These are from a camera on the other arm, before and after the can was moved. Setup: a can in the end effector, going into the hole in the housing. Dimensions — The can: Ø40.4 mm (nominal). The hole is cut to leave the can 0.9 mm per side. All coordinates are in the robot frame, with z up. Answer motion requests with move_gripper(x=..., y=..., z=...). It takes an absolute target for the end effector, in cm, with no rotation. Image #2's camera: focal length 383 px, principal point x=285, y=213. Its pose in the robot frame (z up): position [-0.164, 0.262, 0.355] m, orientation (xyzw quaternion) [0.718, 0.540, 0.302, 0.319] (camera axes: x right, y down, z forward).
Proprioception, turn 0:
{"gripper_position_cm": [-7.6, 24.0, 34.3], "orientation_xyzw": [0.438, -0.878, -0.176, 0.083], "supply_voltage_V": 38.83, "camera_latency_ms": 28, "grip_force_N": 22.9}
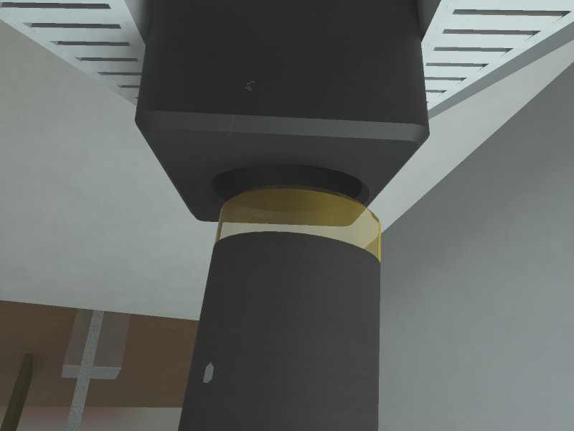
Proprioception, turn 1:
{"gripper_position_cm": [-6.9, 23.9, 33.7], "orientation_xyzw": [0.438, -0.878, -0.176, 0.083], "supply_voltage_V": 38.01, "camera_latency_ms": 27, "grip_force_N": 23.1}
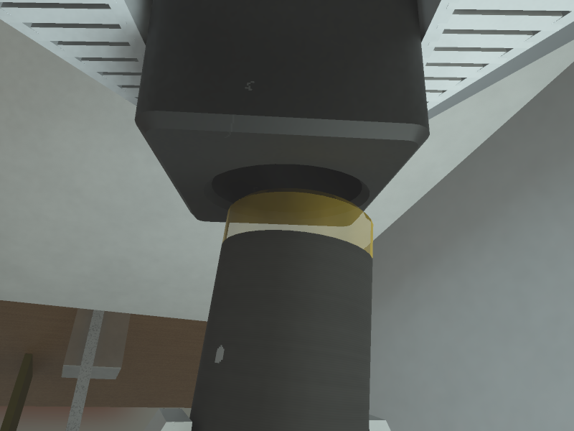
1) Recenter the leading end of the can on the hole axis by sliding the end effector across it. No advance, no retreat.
move_gripper(x=-7.1, y=23.5, z=33.7)

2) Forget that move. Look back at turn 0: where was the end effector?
[-7.6, 24.0, 34.3]
